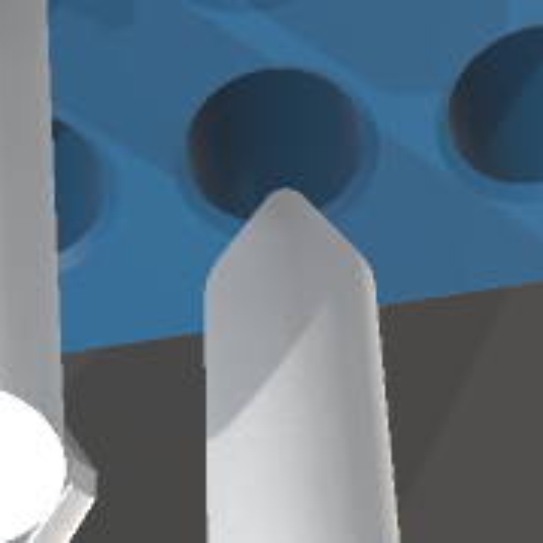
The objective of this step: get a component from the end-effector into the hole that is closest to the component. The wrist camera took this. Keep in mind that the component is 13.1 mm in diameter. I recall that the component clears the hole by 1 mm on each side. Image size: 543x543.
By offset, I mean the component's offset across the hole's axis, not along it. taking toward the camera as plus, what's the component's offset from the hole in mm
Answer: +1 mm

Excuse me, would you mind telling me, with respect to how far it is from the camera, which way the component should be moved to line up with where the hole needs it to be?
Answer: Farther from the camera

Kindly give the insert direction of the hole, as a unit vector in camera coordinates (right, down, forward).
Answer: [-0.07, -0.75, 0.66]

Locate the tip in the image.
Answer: (285, 205)

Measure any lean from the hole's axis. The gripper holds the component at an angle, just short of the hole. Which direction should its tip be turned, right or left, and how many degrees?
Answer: Left, 4 degrees

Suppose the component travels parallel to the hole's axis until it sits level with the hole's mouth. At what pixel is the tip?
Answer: (275, 144)

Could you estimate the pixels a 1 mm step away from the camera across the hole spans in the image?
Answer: 10.2

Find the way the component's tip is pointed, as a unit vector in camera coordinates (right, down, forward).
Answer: [-0.01, -0.75, 0.66]

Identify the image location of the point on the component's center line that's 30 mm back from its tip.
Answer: (298, 454)

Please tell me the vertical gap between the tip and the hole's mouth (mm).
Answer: 9 mm

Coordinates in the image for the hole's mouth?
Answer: (276, 155)
